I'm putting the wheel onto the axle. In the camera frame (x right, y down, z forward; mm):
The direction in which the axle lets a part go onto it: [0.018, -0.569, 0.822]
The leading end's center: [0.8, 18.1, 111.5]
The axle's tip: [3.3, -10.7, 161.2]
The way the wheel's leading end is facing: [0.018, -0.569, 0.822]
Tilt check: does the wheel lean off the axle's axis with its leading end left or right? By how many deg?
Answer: 0°
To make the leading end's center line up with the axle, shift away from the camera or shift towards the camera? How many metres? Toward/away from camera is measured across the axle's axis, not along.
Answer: away, 0.0046 m
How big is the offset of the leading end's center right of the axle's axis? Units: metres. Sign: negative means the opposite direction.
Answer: -0.0015
